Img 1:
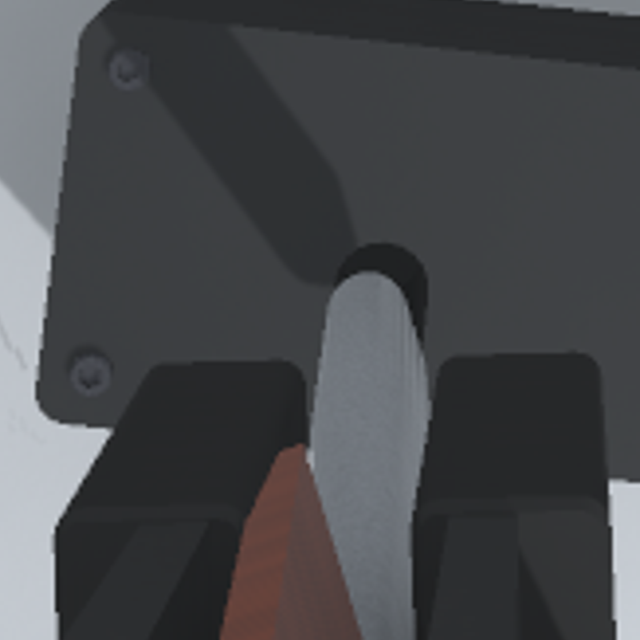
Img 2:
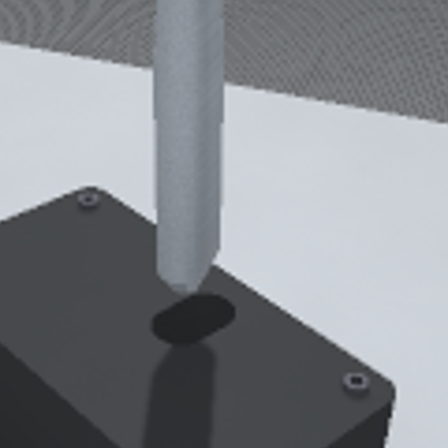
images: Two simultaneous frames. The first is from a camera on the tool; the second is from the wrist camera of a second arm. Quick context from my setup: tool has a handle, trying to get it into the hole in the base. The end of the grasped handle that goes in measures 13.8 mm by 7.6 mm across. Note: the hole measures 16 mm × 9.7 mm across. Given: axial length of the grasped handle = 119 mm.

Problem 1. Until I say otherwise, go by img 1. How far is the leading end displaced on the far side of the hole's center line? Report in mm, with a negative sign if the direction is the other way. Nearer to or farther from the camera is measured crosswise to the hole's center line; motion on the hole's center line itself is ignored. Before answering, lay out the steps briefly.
Img 1: leading end at [377, 334], hole at [377, 321]
Img 2: leading end at [189, 277], hole at [193, 318]
Let g be the gap along the axis, d the offset away from img 1's camera, and s the offset to the right in img 1
s ≈ 0.1 mm
In img 1 it looks 1.2 mm out along the axis: 0.31 g + 0.95 d = 1.2
In img 2 it looks 6.5 mm out along the axis: 0.78 g + 0.47 d + 0.41 s = 6.5
Solving: g = 9.4 mm, d = -1.8 mm
Final answer: -1.8
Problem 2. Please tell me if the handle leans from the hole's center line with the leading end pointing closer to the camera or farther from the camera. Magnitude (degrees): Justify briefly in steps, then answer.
If it were straight, the handle would be seen about 18° from end-on
It's seen about 14° from end-on
Its back end leans 18 - 14 = 4° closer to the camera, so its leading end points farther from the camera
Final answer: Farther, 4°
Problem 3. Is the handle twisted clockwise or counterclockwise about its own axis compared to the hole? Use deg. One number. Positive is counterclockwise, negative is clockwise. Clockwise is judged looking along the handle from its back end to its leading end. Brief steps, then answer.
Across its leading end, its midline runs from [355, 342] to [400, 326]
Matched to the hole, that would run from [354, 332] to [401, 336]
So it's rolled about 24° counterclockwise
Final answer: 24
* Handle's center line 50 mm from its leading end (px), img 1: [371, 524]
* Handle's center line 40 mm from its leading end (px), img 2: [189, 53]
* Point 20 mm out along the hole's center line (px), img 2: [200, 218]
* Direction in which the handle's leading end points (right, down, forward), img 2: [0.00, 0.82, 0.58]
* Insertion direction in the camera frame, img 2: [-0.05, 0.84, 0.54]
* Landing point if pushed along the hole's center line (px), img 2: [185, 322]
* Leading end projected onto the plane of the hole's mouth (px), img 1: [379, 303]
